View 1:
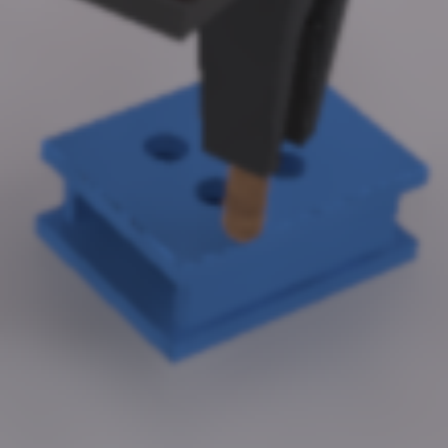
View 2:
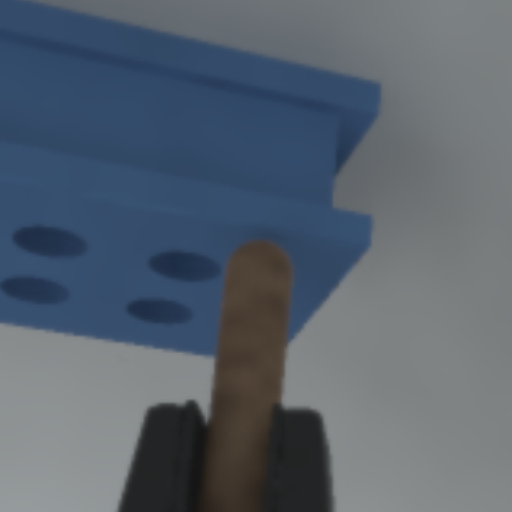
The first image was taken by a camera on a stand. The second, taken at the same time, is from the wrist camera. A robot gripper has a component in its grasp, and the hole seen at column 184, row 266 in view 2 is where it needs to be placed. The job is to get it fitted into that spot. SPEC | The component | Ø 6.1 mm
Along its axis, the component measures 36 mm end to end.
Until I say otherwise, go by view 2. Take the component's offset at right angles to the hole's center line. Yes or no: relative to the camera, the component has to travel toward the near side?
No

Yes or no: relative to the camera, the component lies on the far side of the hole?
No

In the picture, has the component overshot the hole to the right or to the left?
It has overshot to the right.

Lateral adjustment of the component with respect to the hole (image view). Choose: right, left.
Left

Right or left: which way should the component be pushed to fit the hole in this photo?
It should be pushed to the left.
